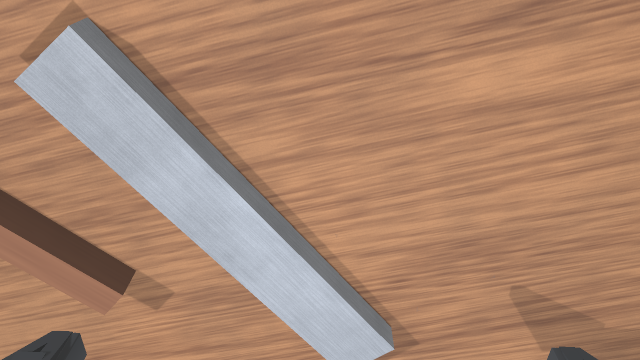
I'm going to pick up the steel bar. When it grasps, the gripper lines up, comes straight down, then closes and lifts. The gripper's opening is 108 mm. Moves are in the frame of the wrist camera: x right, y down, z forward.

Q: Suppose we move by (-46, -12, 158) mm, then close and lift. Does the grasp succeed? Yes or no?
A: No
